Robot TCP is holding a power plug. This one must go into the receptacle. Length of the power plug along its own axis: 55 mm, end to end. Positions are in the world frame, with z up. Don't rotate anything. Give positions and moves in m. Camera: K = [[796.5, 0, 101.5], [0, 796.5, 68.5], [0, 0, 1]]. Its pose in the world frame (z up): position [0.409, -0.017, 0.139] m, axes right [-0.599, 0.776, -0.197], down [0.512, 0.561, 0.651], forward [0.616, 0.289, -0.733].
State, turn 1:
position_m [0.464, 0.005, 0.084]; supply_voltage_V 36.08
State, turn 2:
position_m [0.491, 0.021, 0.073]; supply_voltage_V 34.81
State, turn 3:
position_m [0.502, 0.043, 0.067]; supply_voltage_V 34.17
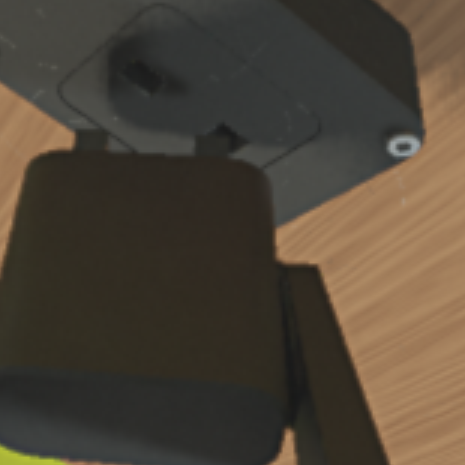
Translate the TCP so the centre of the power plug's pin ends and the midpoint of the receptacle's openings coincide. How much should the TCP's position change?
[-0.003, 0.004, -0.009]

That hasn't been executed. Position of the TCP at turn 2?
[0.491, 0.021, 0.073]

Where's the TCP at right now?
[0.502, 0.043, 0.067]

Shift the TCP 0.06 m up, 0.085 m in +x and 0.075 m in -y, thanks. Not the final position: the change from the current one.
[0.085, -0.075, 0.060]
